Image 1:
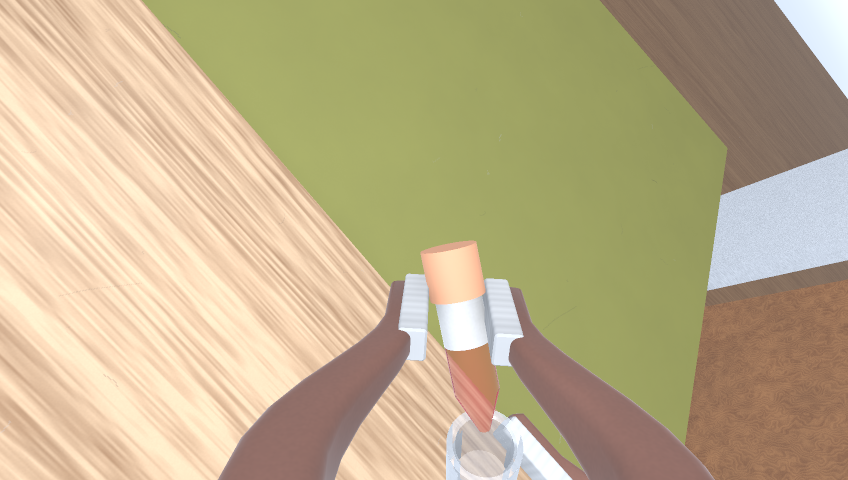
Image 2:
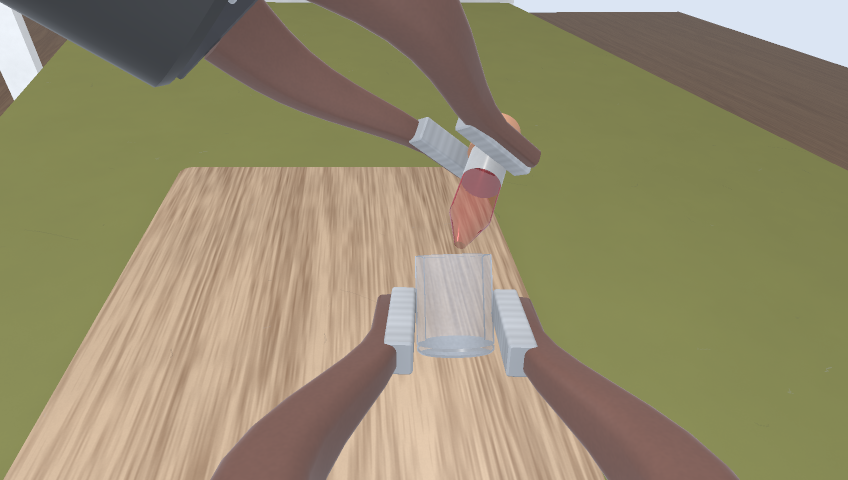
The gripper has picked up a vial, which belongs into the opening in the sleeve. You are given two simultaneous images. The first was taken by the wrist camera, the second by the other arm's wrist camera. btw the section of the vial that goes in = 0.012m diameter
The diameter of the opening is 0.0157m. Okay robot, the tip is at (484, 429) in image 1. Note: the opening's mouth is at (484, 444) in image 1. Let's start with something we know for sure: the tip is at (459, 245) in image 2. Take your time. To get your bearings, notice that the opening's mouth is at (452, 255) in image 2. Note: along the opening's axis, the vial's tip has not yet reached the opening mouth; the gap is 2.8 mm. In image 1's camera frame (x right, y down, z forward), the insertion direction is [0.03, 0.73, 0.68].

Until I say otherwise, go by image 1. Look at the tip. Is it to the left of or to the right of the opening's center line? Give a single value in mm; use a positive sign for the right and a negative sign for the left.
-0.4
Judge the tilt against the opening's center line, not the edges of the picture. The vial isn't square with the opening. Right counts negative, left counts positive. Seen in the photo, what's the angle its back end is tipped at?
17°
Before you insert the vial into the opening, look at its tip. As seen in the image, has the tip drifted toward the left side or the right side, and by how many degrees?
The right side, 17 degrees
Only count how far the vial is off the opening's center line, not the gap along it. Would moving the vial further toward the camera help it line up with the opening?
Yes
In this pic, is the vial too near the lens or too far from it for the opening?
Too far
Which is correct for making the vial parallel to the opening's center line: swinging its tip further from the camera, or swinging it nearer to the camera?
Further
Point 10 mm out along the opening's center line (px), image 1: (486, 426)
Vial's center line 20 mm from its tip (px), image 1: (470, 357)
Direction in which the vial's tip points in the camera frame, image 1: [0.20, 0.97, 0.10]
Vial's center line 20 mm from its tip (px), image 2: (477, 193)
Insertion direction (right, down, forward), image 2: [0.02, 1.00, -0.07]
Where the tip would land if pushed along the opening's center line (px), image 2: (460, 255)
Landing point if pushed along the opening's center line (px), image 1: (484, 434)
